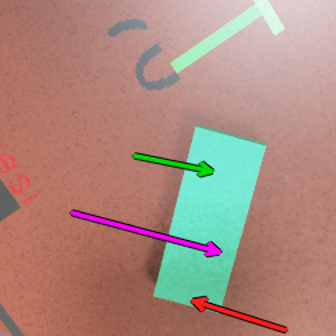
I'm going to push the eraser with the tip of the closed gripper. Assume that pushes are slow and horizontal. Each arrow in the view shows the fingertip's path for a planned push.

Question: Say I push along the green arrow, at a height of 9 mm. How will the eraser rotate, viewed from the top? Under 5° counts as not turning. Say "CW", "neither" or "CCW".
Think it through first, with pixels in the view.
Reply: The push goes from (135, 155) to (211, 171).
In the view, it goes mostly right.
The center of mass is at (208, 219).
The push's line passes above the center of mass.
Pushing right, above the center of mass, turns it clockwise.
Answer: CW
